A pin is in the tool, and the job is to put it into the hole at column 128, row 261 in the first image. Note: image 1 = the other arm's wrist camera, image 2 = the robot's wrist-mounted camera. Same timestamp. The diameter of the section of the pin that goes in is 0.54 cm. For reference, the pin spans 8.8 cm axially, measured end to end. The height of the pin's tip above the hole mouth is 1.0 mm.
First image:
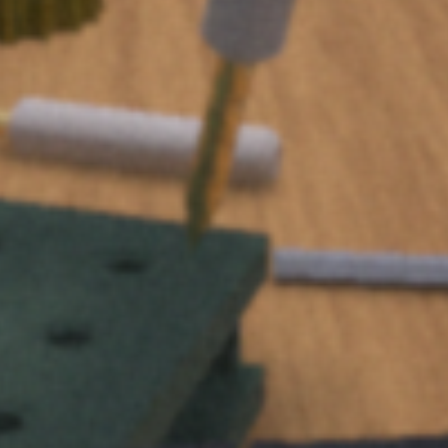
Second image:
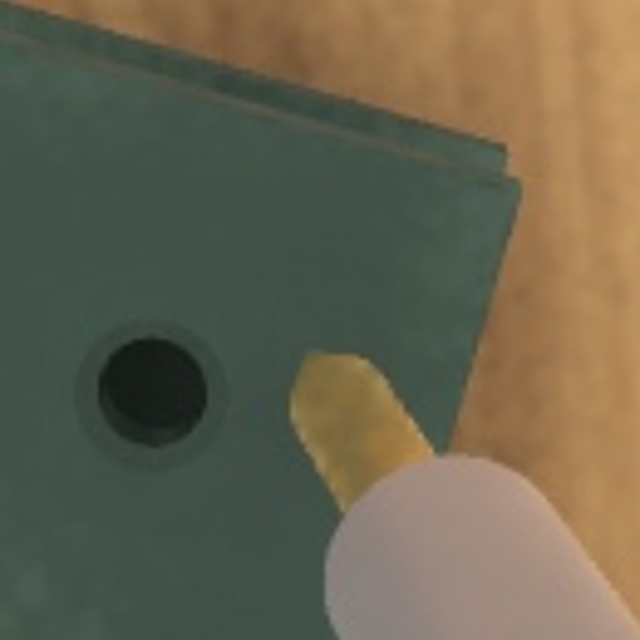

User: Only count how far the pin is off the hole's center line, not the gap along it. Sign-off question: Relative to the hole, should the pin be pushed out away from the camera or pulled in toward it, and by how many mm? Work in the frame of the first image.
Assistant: In toward the camera, 1.7 mm

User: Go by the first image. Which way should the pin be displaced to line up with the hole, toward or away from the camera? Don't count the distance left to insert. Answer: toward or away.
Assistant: toward

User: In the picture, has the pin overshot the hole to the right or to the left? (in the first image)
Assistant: It has overshot to the right.

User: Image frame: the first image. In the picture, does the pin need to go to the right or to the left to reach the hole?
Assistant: It needs to go to the left.

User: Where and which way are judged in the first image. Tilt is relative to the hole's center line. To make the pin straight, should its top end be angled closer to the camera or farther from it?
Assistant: It should be angled farther from the camera.

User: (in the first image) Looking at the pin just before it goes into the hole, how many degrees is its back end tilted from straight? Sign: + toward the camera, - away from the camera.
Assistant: +10°

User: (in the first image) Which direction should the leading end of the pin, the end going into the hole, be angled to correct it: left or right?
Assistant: right

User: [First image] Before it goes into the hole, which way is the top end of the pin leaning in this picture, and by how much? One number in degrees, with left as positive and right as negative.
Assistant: -11°

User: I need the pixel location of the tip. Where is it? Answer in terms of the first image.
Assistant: x=191, y=249

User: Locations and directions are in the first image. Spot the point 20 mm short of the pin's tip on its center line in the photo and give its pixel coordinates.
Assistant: x=220, y=128

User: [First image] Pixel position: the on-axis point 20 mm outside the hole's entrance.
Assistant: x=126, y=127

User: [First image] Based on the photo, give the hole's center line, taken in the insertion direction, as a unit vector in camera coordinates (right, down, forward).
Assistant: [0.00, 0.84, 0.53]

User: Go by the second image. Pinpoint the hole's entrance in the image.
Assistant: x=150, y=396

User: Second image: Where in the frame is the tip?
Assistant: x=311, y=359

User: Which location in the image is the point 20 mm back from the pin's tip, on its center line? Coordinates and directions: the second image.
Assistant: x=386, y=478

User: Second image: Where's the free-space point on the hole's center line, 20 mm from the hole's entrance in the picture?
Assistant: x=126, y=458

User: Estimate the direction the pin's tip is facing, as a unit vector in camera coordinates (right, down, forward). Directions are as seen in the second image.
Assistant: [-0.20, -0.42, 0.88]

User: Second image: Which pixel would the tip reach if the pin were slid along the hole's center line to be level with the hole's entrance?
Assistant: x=311, y=356

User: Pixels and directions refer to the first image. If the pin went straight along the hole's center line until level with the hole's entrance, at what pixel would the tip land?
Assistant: x=191, y=255

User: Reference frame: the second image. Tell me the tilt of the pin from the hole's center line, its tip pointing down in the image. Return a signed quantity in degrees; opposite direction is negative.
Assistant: -9
